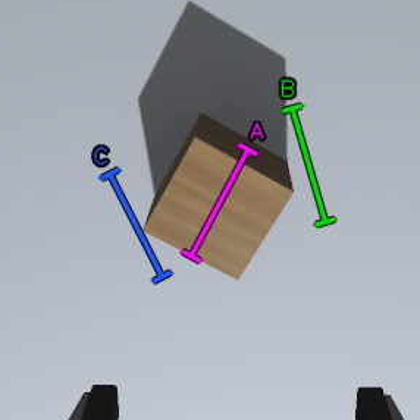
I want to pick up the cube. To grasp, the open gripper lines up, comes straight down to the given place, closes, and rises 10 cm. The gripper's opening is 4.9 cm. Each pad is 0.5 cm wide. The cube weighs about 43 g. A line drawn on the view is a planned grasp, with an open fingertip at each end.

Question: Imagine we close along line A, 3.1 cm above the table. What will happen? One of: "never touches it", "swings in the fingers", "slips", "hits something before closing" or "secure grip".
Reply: secure grip
